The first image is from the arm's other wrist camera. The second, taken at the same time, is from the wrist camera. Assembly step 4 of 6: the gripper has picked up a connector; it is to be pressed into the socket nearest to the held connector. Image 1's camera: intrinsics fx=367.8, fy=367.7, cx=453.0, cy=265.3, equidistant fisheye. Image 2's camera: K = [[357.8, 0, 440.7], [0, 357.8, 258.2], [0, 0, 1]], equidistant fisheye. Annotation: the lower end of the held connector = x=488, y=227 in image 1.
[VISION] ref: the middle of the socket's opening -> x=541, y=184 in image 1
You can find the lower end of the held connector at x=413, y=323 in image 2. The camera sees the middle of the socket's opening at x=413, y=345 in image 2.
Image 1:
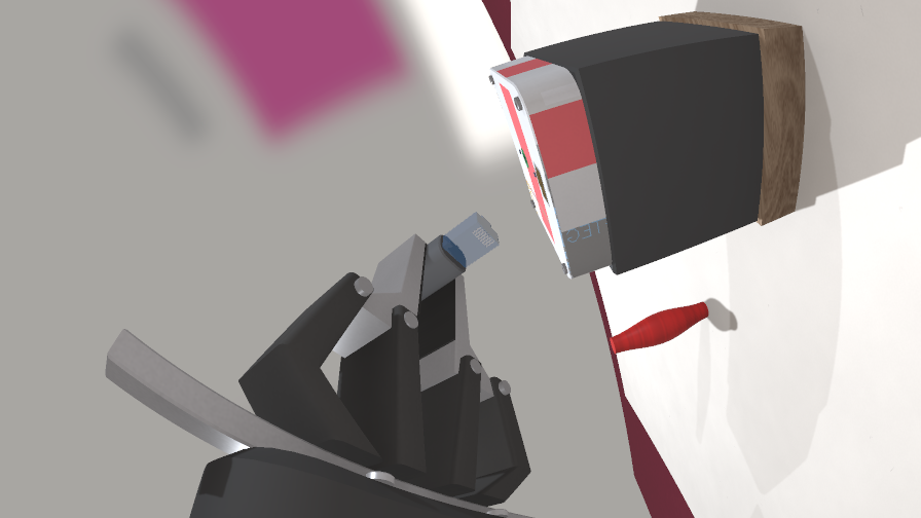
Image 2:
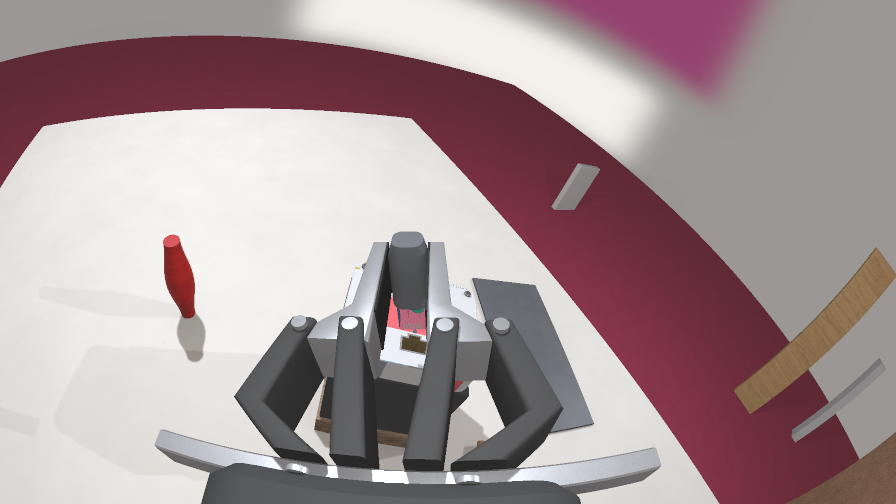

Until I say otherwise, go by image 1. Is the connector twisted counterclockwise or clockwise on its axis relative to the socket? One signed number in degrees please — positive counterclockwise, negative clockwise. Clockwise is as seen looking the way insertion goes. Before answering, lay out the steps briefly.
Across its tip, its midline runs from x=476, y=216 to x=498, y=239
Matched to the socket, that would run from x=476, y=216 to x=498, y=239
So it's rolled about 0°
Answer: 0
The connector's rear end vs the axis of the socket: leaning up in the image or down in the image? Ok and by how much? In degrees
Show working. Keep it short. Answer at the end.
Tip at x=488, y=227
20 mm back along its center line: x=442, y=260
If it were straight, that would be at x=431, y=247
The difference has a component of 16.0 px down in the image
At about 2.92 px/mm, that's 16.0 / 2.92 = 5.5 mm
Its rear end leans asin(5.5 / 20) = 16° that way, so its tip points up in the image
Answer: down, 16°
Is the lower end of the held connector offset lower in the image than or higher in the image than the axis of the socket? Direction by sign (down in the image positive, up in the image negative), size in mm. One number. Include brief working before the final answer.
Tip at x=488, y=227, socket at x=541, y=184
Gap along the axis ≈ 21.5 mm
Pushed straight in, it lands at x=549, y=206
Its miss has a component of 23.8 px down in the image
Scale that way ≈ 3.06 px/mm
Offset = 23.8 / 3.06 = 7.8 mm
Answer: 7.8
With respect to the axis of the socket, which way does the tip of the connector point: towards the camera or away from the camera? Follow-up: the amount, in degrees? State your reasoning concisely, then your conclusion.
If it were straight, the connector would be seen about 93° from end-on
It's seen about 106° from end-on
Its rear end leans 106 - 93 = 13° away from the camera, so its tip points towards the camera
Answer: towards, 13°
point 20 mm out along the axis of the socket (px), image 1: x=484, y=204
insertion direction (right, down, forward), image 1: [0.93, -0.32, -0.18]
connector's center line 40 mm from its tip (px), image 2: x=407, y=248
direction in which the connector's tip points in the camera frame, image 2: [0.00, 0.79, 0.61]
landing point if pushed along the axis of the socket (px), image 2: x=400, y=350
